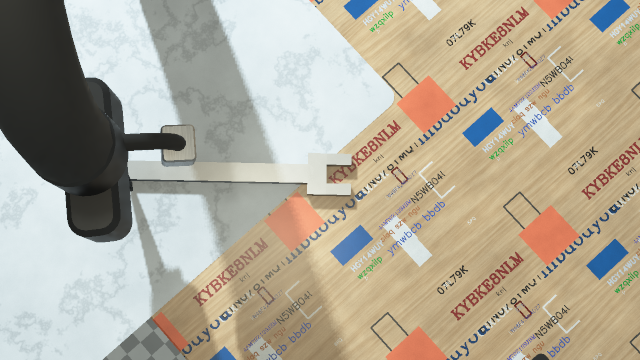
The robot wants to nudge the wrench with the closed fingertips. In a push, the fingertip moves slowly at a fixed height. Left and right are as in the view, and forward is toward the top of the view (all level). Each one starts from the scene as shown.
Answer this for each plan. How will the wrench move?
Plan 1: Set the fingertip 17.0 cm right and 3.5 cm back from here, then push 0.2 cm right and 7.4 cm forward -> It slides, and turns counterclockwise by about 20° (seen from above).
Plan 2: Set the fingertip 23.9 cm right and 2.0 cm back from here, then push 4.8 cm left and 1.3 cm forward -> It slides along with almost no turn.
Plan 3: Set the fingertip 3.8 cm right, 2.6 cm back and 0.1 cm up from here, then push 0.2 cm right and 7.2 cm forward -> It slides, and turns clockwise by about 20° (seen from above).
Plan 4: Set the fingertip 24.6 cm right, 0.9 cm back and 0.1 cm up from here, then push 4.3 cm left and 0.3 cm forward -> It slides along with almost no turn.
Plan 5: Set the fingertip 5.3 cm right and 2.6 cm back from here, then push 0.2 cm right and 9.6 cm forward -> It slides, and turns clockwise by about 30° (seen from above).
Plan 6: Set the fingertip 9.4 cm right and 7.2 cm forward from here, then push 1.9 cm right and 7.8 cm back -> It slides, and turns counterclockwise by about 15° (seen from above).
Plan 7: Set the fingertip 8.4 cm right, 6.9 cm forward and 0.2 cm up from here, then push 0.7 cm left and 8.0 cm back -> It slides, and turns counterclockwise by about 20° (seen from above).
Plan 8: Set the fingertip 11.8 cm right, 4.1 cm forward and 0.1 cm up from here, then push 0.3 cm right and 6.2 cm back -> It slides, and turns clockwise by about 15° (seen from above).
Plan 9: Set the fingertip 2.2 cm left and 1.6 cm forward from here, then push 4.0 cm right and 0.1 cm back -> It slides along with almost no turn.
